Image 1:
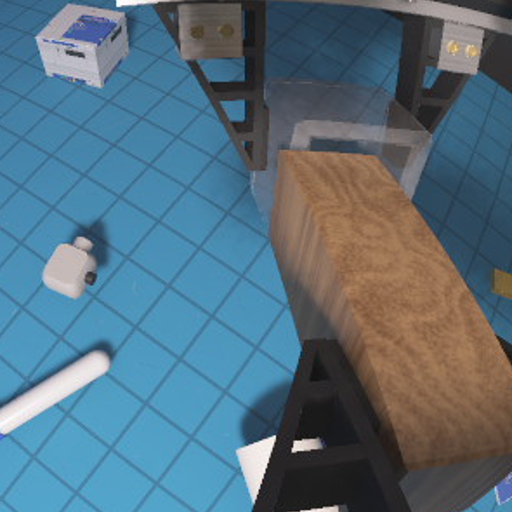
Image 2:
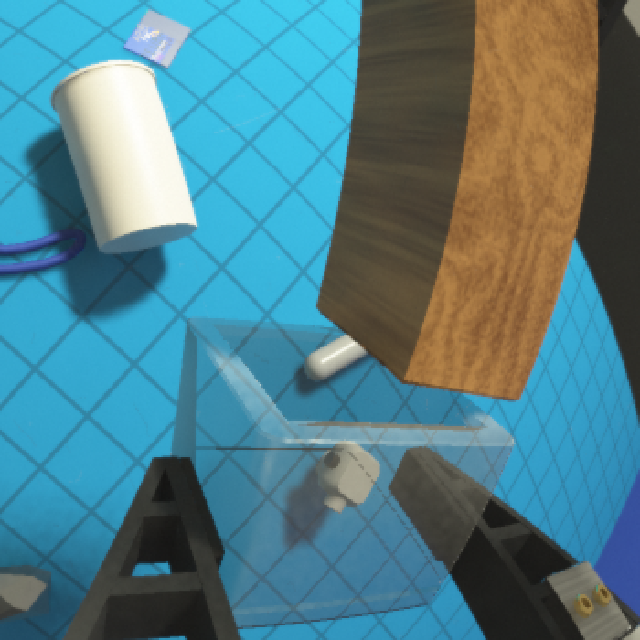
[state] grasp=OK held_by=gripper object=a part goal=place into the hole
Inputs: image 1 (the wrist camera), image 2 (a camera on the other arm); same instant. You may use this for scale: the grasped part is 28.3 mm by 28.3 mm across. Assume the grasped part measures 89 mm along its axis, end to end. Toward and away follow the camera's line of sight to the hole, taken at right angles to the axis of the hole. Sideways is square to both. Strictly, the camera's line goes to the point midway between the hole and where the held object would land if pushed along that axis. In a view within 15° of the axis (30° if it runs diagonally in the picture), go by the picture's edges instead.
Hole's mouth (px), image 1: [353, 192]
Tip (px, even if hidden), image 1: [319, 194]
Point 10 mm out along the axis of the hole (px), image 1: [365, 211]
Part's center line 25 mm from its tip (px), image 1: [347, 248]
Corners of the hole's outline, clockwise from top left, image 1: [313, 141], [414, 149], [383, 234], [292, 234]
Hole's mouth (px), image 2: [343, 368]
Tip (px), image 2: [416, 354]
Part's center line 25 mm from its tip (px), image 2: [457, 210]
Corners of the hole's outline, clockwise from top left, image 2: [222, 327], [373, 340], [475, 422], [292, 414]
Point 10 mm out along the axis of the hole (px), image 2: [356, 309]
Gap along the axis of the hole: 4.4 mm
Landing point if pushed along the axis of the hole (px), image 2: [410, 378]
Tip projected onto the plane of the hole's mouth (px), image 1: [314, 185]
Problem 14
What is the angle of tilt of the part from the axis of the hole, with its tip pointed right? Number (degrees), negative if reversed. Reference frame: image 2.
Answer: -4
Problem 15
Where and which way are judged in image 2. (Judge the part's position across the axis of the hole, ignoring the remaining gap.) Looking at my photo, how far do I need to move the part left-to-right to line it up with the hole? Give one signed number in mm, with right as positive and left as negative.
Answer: -11.7 mm
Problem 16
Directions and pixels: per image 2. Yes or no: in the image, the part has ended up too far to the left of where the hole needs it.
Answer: No
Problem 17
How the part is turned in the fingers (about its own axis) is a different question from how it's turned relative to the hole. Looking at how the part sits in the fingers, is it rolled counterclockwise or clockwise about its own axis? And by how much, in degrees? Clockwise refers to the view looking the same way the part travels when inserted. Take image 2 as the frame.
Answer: 0°
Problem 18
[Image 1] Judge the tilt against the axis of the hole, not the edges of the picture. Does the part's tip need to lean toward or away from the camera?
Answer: It needs to lean toward the camera.
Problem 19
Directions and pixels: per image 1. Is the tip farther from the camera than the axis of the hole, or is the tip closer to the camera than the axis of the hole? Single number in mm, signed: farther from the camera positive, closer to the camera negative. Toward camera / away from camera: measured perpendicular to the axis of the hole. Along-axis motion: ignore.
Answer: -9.9
